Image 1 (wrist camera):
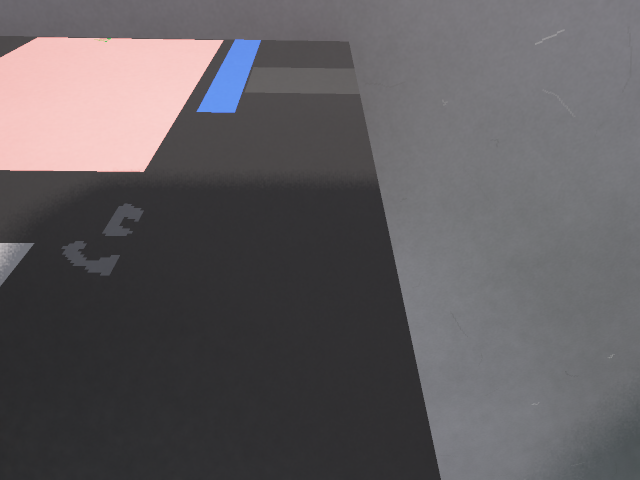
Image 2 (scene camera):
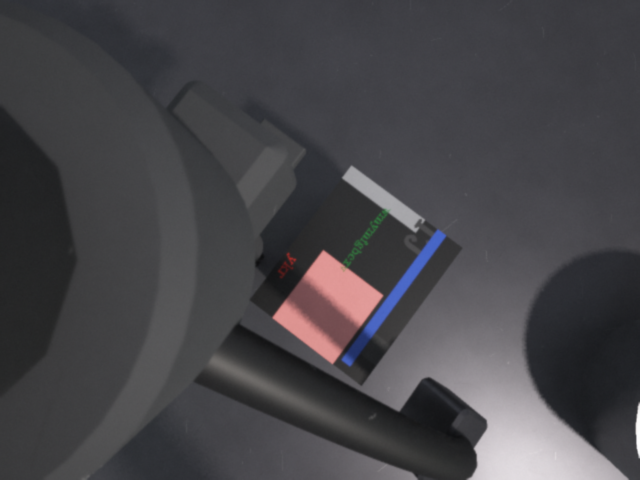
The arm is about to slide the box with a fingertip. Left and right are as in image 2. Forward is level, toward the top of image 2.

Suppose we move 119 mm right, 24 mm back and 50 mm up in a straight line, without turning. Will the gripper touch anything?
Yes
